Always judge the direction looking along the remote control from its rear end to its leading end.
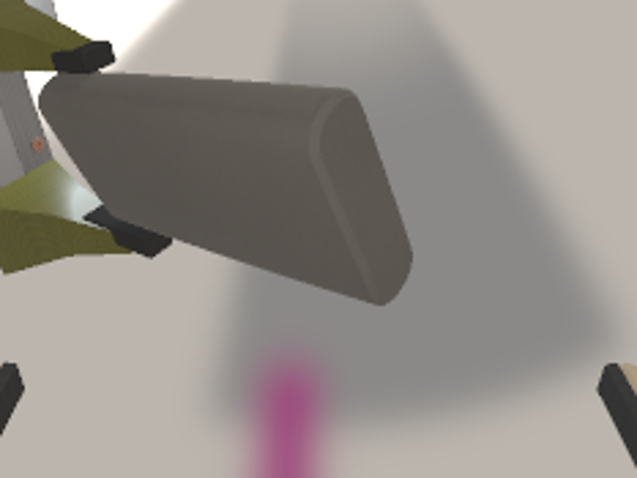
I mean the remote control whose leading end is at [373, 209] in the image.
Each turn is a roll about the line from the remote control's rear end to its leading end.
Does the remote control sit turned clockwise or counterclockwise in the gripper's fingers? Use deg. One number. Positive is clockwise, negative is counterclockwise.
15

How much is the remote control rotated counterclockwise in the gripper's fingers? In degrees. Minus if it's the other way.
-15
